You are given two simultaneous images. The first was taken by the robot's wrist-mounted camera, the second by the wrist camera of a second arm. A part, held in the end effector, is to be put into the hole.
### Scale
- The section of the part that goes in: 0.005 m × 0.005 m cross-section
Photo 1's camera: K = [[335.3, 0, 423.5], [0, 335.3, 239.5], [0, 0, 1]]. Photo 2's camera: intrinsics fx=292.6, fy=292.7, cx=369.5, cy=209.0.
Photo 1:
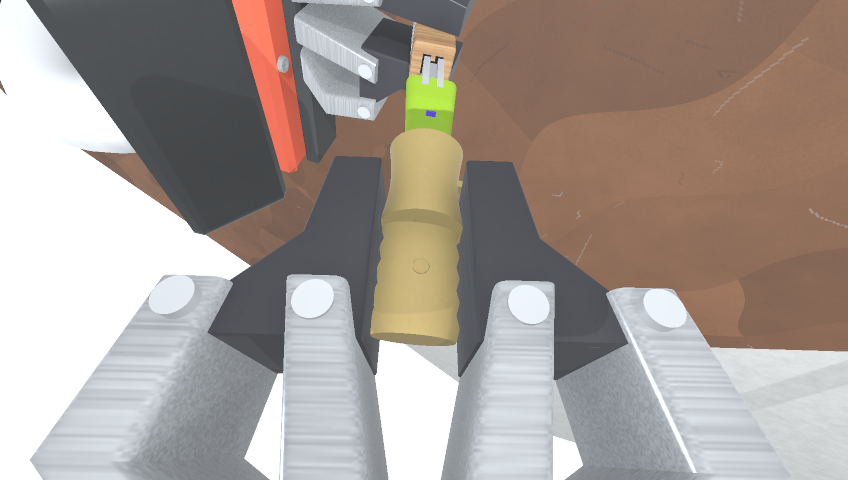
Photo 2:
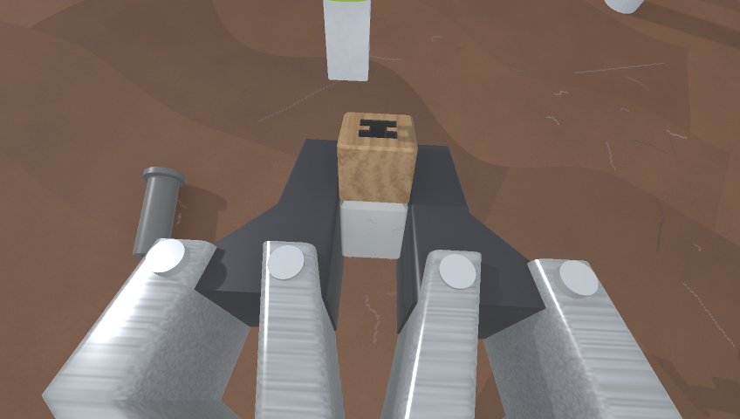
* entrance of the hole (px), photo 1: [431, 65]
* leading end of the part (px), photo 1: [432, 66]
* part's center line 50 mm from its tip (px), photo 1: [421, 229]
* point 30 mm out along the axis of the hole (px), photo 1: [430, 140]
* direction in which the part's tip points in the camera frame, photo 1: [0.05, -0.84, 0.55]
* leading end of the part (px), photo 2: [349, 73]
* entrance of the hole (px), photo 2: [378, 128]
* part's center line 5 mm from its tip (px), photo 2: [348, 30]
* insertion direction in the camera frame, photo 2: [-0.04, 0.74, 0.67]
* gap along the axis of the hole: 7.8 mm
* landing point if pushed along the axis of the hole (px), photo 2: [350, 128]
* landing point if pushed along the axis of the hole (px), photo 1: [432, 50]
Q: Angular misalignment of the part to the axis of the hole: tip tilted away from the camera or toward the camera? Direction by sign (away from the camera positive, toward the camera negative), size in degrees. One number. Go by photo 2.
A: +2
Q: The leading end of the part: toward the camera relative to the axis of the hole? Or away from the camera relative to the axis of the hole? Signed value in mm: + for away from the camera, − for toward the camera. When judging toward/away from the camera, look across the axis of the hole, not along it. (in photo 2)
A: -0.3
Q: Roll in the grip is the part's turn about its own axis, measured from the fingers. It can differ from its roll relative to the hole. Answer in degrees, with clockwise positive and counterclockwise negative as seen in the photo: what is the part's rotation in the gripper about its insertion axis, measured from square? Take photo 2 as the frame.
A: +7°
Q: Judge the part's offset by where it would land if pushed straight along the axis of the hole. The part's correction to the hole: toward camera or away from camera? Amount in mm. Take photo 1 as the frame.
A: Away from camera, 4.2 mm.
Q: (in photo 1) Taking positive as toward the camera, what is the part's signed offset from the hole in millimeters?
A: +4.2 mm
